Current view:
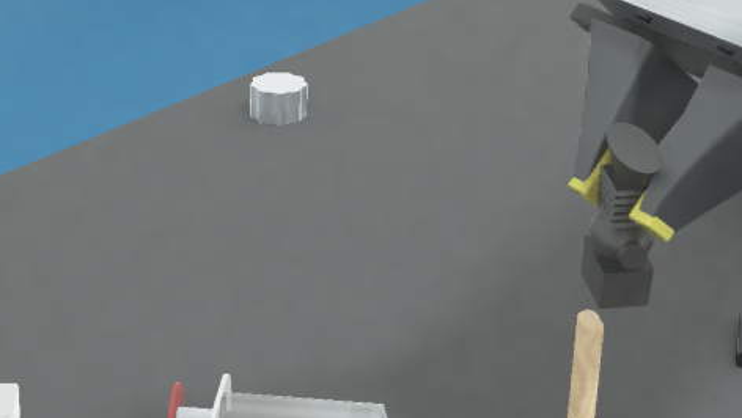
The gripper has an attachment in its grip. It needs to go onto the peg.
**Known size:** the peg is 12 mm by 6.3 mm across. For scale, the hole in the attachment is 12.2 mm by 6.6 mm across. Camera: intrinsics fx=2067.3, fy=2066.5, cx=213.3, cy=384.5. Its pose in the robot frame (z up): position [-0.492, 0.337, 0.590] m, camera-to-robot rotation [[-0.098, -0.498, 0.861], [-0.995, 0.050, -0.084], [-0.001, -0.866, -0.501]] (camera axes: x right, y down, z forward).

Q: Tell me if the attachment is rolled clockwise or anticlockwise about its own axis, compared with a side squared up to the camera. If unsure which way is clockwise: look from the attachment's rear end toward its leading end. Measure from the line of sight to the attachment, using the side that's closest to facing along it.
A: anticlockwise
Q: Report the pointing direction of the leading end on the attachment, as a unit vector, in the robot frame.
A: [0.11, -0.01, -0.99]
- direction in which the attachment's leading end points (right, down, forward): [0.00, 0.80, 0.60]
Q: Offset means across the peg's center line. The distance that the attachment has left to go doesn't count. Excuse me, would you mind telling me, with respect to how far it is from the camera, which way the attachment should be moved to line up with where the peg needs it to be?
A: Farther from the camera
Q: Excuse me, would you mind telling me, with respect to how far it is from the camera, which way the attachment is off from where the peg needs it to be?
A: Too near the camera
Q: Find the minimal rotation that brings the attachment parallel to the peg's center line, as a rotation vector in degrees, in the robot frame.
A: [0, 6, 0]
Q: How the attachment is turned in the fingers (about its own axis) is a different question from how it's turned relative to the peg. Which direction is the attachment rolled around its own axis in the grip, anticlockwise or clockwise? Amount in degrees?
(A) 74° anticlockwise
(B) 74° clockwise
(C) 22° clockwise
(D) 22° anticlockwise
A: C
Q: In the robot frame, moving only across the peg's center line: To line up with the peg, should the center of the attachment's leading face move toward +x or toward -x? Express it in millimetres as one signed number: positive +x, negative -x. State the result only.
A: +3.4
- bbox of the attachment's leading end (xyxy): [579, 267, 649, 309]
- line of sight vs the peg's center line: 62°
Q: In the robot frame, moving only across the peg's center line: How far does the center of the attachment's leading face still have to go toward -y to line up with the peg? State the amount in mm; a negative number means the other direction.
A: -4.9
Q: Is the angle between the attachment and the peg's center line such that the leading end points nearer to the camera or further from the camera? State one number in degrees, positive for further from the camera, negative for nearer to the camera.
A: +6
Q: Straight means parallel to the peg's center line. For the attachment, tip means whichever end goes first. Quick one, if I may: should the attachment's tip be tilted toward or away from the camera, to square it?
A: Toward
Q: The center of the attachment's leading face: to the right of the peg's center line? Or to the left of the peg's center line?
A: right
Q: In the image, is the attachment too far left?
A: No
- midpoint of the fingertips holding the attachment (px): (616, 213)
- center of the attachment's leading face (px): (613, 288)
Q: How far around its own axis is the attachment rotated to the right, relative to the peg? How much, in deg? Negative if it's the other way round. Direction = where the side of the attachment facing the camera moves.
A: +2
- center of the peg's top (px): (591, 316)
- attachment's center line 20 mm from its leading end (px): (622, 230)
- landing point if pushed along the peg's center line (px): (610, 321)
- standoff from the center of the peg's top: 11.0 mm
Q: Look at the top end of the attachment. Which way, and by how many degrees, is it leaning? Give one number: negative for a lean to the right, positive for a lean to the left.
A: -2°
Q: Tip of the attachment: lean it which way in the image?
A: Right
